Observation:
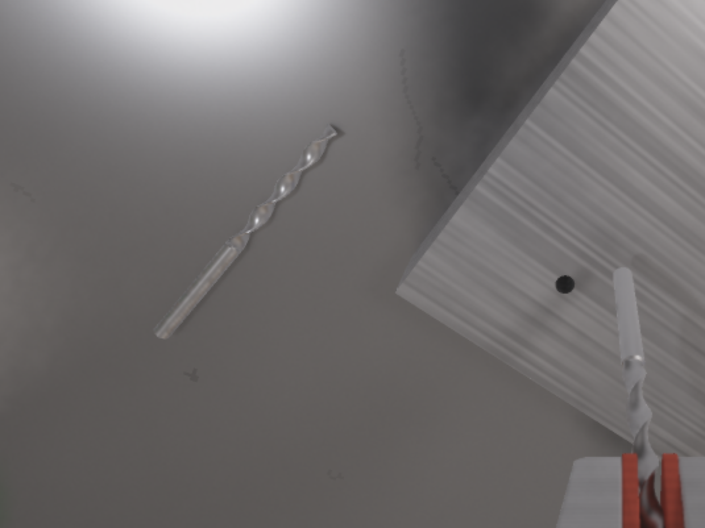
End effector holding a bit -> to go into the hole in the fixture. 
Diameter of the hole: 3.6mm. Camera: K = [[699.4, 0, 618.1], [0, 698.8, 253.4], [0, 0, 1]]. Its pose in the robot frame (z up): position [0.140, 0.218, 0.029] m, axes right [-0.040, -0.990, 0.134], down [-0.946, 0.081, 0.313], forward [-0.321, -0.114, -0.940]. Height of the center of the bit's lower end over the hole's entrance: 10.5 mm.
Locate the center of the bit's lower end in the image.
(622, 274)

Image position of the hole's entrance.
(565, 284)

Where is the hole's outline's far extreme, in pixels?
(567, 293)

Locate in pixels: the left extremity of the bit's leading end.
(613, 276)

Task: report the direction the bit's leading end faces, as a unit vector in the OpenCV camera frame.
[-0.06, -0.48, 0.87]

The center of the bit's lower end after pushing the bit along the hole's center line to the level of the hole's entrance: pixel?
(614, 255)

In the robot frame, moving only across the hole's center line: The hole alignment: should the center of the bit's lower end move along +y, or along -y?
+y

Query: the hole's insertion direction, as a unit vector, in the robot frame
[0.00, 0.00, -1.00]

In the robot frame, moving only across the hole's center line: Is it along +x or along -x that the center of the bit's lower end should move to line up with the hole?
-x

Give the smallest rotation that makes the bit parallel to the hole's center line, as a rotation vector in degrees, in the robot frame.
[5, 10, 0]

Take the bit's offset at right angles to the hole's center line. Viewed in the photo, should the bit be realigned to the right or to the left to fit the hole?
Left

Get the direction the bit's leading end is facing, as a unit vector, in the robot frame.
[0.18, -0.08, -0.98]

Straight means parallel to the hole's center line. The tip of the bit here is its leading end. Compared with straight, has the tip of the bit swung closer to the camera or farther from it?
closer

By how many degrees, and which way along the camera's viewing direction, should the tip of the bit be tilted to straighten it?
9.2° away from the camera

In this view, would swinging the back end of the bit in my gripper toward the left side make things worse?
Yes

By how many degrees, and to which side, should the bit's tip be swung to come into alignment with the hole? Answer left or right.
6.8 degrees, left

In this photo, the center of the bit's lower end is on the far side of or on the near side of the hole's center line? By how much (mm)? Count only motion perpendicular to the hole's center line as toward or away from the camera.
2.9 mm to the near side

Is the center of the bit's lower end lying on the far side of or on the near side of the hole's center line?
Near side
